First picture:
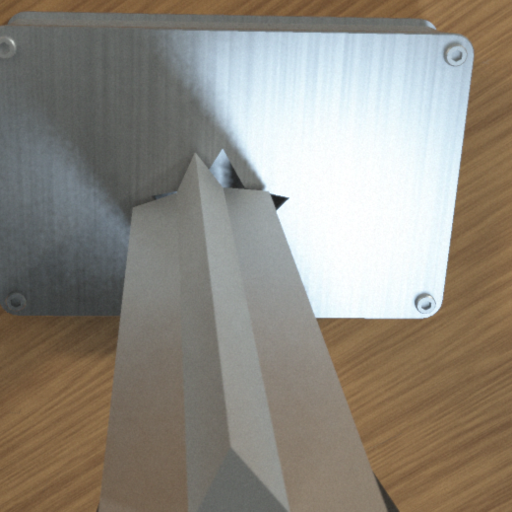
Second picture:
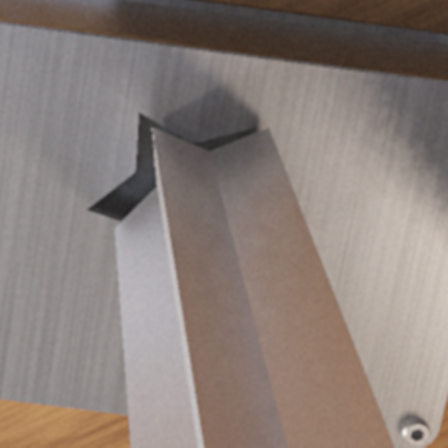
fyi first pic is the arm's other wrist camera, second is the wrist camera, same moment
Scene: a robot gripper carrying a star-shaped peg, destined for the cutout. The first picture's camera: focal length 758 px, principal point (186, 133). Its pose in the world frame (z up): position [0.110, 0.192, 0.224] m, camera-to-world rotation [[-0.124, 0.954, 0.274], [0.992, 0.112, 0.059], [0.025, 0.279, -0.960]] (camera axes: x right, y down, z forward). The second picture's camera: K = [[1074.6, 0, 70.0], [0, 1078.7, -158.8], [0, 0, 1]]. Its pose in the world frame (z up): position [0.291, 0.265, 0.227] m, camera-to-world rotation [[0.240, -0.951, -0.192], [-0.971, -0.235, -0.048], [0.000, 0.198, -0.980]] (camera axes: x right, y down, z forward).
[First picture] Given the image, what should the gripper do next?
Turn the star-shaped peg 8.0° clockwise, as seen from its tail end. Move the star-shaped peg 4.6 mm to the right and 0.8 mm away from the viewer. Then guide it straight in.
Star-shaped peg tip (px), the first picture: (203, 219)
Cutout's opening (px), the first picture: (220, 217)
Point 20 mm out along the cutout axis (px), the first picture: (225, 248)
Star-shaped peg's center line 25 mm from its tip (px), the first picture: (208, 260)
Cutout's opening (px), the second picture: (184, 194)
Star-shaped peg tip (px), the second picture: (208, 201)
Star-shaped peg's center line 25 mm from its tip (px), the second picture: (226, 276)
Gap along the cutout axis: 1.6 mm
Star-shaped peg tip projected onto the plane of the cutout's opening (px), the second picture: (207, 197)
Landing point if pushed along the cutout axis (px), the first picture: (203, 217)

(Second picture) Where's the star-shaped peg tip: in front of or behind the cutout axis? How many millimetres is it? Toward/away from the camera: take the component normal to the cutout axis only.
1.7 mm behind

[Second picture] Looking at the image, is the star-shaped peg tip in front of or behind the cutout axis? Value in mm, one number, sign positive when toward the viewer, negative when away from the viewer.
-1.7
